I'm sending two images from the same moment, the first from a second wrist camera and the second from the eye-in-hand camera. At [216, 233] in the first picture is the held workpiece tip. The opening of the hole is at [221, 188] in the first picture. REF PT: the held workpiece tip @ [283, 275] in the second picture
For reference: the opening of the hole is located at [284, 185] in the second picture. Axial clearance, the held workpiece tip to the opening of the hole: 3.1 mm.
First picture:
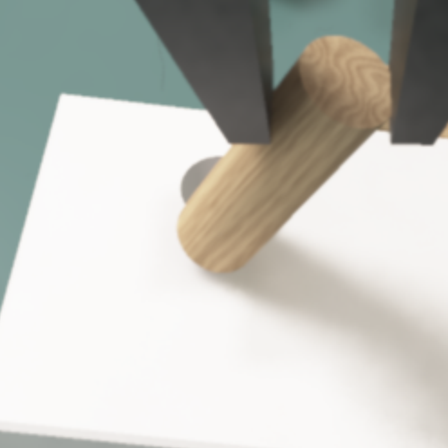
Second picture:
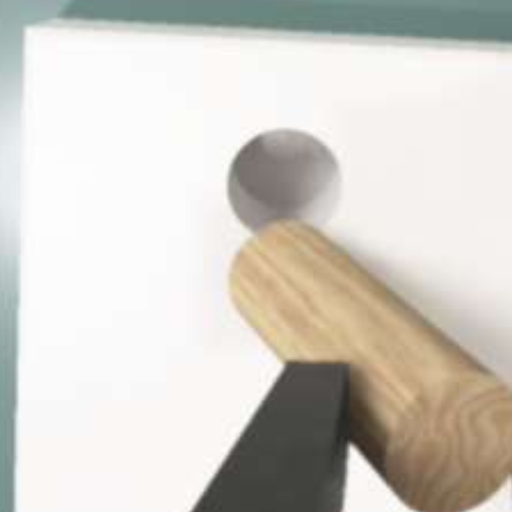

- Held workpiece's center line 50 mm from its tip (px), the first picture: [321, 113]
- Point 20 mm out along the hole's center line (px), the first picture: [225, 132]
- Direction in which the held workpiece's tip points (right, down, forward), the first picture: [-0.42, 0.48, 0.77]
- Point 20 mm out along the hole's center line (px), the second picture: [285, 211]
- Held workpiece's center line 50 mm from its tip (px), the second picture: [419, 408]
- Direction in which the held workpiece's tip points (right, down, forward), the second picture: [-0.43, -0.21, 0.88]
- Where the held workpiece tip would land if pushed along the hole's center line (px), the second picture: [283, 270]
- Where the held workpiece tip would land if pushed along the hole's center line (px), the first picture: [216, 241]
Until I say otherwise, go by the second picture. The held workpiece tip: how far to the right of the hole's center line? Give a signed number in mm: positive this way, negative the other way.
-0.5
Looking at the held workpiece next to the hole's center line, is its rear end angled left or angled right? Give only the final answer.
Right
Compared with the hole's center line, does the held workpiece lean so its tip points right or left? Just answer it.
Left
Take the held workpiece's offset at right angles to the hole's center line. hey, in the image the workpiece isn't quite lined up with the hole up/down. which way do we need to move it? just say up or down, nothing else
up
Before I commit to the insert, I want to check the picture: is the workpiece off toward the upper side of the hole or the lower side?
It's off toward the lower side in the picture.
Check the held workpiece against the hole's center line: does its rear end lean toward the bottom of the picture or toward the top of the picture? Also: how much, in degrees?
Down, 5°
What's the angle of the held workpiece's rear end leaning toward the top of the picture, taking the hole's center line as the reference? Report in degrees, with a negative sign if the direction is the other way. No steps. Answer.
-5
